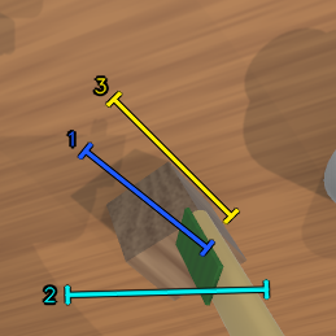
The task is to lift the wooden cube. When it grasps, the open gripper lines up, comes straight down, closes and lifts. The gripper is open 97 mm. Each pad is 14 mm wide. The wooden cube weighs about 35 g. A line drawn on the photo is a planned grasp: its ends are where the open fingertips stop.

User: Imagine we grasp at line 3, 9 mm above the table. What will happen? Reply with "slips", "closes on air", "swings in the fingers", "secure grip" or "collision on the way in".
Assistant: slips
